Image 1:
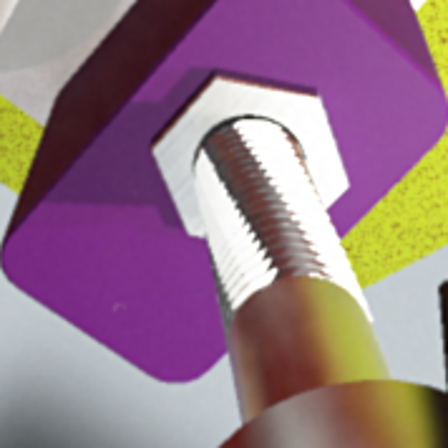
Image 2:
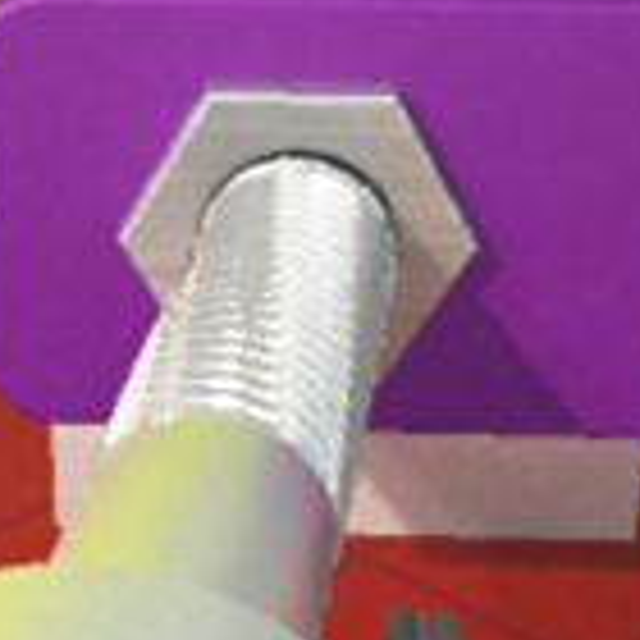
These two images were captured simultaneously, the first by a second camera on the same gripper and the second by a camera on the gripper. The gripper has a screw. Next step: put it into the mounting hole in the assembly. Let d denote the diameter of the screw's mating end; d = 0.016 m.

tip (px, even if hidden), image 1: (250, 171)
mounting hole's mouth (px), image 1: (251, 168)
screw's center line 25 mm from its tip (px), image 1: (273, 249)
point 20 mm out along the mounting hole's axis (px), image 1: (250, 234)
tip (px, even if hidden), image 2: (297, 253)
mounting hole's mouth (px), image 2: (297, 247)
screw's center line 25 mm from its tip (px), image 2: (256, 379)
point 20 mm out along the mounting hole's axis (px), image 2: (295, 361)
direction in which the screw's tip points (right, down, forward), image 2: [0.14, -0.46, 0.88]
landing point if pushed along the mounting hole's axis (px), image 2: (297, 248)
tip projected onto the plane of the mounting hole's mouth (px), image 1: (250, 168)
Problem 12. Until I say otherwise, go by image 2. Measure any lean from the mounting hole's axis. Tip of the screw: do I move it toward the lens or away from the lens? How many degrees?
Toward the lens, 3°
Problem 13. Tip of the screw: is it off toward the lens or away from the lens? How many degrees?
Away from the lens, 3°
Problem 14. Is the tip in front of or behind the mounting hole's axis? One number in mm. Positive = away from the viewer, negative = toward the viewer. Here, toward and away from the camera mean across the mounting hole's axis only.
+0.1
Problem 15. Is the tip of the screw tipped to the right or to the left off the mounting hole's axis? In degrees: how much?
6° right
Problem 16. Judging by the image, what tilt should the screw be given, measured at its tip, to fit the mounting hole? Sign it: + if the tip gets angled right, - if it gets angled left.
-6°
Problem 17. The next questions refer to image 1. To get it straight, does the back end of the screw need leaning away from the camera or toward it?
Away from the camera
